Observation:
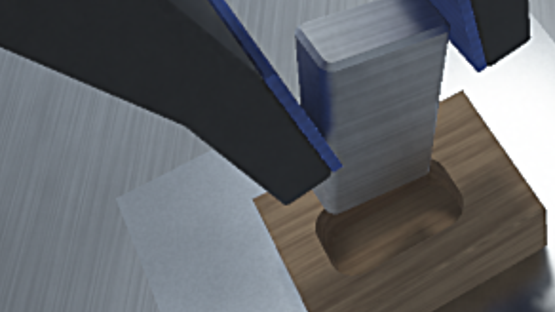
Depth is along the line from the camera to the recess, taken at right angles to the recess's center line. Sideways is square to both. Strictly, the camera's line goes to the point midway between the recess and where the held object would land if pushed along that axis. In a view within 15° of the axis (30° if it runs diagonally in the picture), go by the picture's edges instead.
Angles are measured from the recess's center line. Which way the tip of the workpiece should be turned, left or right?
It should be turned to the right.

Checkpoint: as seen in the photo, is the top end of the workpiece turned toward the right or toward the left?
right

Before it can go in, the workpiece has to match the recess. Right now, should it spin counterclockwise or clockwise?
clockwise

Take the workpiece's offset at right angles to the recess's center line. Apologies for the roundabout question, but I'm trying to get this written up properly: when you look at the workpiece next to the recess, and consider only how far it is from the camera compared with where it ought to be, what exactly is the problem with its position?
It's too far from the camera

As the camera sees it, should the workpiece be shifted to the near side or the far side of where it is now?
the near side
